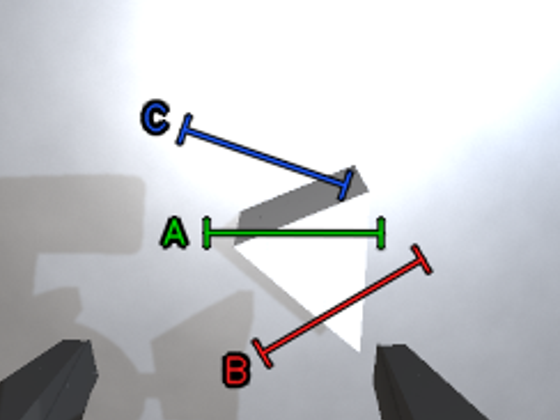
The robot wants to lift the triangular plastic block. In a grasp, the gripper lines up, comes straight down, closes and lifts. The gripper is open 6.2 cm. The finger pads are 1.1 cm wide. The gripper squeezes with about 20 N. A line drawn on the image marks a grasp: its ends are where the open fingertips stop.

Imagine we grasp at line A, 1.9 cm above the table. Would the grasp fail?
No
